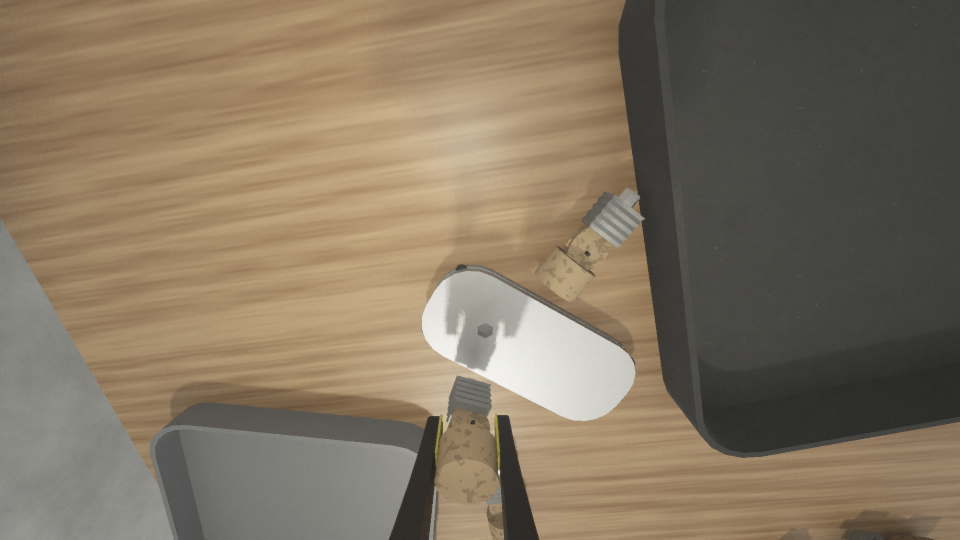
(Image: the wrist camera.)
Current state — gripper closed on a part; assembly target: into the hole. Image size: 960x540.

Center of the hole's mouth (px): (485, 330)
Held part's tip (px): (469, 383)
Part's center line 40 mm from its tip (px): (467, 471)
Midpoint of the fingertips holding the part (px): (468, 421)
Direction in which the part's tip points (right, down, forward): [-0.01, -0.34, 0.94]
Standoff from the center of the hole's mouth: 6.0 mm
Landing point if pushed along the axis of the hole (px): (470, 374)
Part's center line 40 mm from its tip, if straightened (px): (461, 469)
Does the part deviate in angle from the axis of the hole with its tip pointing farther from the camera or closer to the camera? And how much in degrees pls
Closer, 1°
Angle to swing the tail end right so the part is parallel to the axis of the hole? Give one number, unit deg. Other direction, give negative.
-2
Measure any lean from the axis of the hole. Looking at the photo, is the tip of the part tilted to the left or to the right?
To the left.
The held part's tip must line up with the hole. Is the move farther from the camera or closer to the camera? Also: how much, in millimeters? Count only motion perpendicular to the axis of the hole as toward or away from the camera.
Closer, 21.2 mm
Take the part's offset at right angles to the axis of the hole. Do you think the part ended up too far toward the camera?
No
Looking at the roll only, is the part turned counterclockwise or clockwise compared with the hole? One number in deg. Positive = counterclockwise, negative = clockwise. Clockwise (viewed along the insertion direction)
11
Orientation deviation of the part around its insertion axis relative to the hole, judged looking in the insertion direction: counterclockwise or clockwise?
counterclockwise
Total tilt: 3°
